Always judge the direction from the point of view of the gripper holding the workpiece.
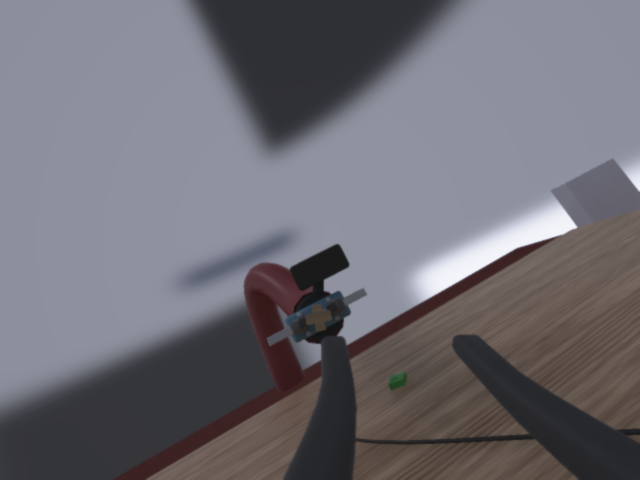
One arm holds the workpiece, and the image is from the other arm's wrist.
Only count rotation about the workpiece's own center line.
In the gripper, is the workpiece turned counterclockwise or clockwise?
Counterclockwise
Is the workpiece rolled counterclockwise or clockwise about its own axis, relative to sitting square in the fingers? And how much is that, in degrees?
16 deg counterclockwise
